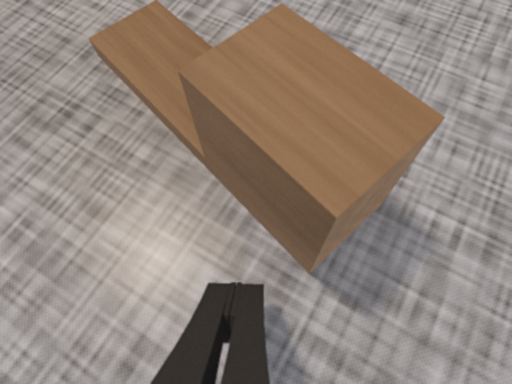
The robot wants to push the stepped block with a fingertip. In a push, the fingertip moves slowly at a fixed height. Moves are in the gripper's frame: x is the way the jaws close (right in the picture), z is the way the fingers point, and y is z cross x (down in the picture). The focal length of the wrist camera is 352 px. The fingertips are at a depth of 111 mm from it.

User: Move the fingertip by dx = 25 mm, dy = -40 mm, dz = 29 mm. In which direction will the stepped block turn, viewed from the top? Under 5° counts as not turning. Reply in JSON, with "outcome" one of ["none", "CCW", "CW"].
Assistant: {"outcome": "CCW"}

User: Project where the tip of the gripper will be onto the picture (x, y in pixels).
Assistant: (311, 159)

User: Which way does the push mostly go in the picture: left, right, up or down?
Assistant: up

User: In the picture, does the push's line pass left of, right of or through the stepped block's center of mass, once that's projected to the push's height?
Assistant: Right of it

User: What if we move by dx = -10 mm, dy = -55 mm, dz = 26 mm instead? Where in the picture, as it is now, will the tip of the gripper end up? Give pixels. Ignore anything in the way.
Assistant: (214, 117)
